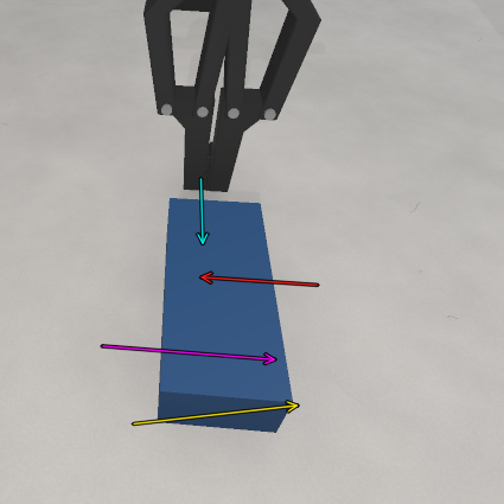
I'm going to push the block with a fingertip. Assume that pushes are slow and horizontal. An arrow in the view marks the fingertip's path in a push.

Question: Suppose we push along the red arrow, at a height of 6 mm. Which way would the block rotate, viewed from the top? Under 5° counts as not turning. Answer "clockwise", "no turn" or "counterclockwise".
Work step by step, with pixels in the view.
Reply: The push goes from (317, 285) to (201, 277).
In the view, it goes mostly left.
The center of mass is at (215, 298). Projected to the push's height, it's at (213, 306).
The push's line passes above the center of mass.
Pushing left, above the center of mass, turns it counterclockwise.
Answer: counterclockwise
